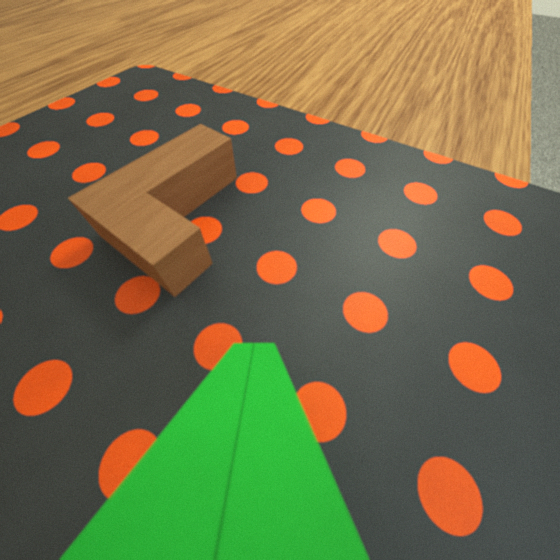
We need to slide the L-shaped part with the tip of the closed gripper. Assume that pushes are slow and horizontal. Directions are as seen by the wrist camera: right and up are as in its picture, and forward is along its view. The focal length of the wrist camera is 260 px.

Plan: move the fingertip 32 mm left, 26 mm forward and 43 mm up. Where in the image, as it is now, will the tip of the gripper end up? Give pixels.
(189, 243)

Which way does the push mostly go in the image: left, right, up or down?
up

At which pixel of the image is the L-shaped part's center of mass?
(165, 202)

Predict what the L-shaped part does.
It slides along with almost no turn.

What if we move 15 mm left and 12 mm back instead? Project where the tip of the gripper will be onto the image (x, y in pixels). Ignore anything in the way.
(202, 366)
